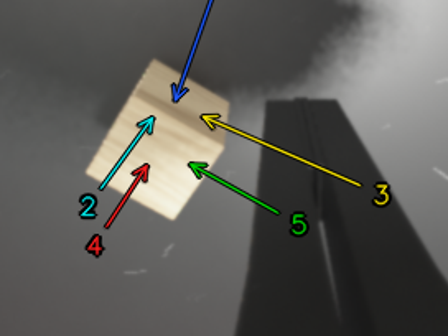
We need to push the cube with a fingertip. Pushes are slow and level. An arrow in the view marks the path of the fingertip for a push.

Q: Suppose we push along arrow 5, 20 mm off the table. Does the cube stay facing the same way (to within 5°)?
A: Yes
